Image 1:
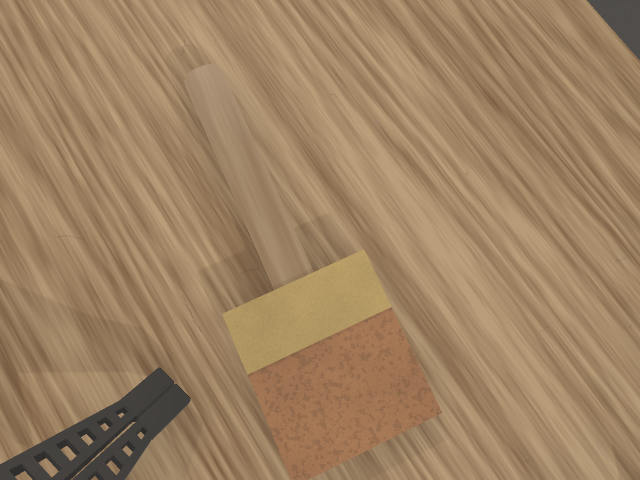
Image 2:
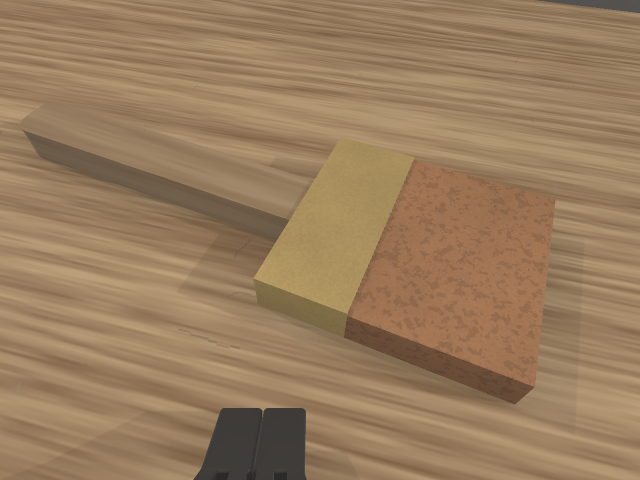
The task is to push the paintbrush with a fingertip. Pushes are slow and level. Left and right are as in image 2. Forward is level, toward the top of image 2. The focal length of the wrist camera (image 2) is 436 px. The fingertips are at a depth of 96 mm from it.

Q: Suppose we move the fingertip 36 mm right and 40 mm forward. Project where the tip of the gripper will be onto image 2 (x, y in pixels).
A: [403, 272]

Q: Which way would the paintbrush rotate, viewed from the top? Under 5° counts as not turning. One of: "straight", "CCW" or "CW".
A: CCW

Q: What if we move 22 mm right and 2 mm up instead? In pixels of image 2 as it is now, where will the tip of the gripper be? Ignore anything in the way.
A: [365, 418]

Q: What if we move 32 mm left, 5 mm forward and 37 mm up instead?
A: [44, 319]
